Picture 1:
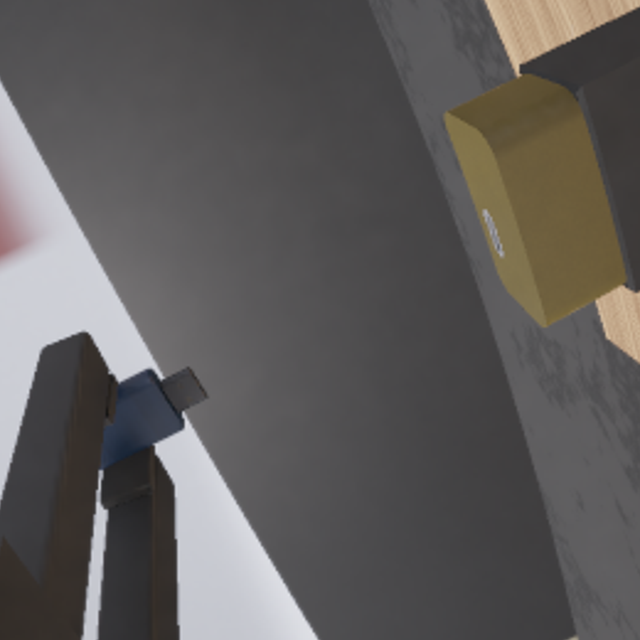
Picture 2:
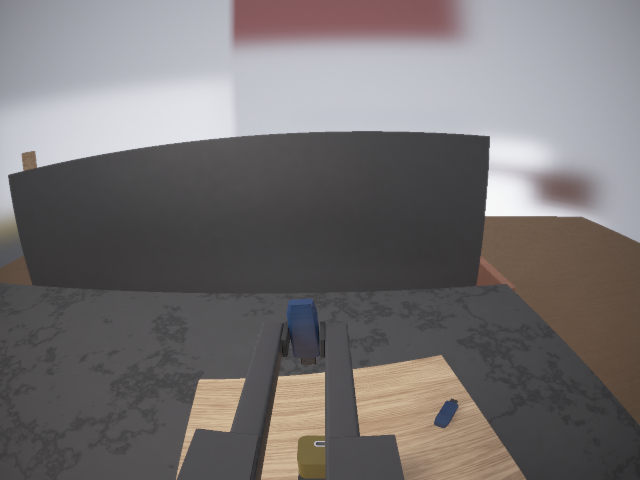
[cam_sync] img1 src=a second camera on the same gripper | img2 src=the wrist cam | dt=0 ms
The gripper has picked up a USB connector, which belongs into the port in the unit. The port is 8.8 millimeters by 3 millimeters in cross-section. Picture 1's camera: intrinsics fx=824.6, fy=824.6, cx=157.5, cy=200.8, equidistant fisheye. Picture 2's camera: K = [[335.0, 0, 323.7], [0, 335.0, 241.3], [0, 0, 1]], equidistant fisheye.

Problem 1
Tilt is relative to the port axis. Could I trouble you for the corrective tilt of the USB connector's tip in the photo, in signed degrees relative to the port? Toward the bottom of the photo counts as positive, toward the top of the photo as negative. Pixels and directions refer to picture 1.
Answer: +4°
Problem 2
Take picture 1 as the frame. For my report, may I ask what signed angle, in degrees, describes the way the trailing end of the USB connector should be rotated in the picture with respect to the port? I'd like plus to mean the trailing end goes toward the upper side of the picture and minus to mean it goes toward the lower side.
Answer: +4°
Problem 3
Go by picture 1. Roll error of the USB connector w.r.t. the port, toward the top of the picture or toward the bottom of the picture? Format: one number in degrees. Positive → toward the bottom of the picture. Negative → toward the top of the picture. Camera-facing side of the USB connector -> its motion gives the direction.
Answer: 0
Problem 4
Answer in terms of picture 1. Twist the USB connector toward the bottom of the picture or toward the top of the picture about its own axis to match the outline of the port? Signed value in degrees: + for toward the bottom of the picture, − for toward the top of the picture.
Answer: 0
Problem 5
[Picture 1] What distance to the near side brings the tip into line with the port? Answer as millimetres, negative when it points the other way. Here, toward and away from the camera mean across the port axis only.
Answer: 8
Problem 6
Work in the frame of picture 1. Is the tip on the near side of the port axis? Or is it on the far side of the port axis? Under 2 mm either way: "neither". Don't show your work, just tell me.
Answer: far side
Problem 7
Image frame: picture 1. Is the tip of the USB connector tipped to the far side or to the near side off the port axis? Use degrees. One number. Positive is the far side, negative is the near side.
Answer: 0
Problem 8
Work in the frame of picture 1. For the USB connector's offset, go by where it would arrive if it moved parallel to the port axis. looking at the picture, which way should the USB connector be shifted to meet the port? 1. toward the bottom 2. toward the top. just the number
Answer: 2
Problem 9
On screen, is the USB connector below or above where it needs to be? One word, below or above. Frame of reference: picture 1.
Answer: below
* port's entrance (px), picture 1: (493,233)
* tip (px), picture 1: (198,382)
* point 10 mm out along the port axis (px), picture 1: (448,255)
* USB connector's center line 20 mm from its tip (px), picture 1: (113,425)
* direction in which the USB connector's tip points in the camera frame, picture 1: [0.87, -0.48, -0.10]
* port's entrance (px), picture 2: (322,443)
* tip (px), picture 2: (308,363)
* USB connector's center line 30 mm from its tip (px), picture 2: (302,318)
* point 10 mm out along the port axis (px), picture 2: (321,434)
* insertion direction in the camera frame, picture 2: [0.03, 0.95, 0.31]
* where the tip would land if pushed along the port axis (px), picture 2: (314,437)
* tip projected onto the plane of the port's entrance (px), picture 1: (490,245)
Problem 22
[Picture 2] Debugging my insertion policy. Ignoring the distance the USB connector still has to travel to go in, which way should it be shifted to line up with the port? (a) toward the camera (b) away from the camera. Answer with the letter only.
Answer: a
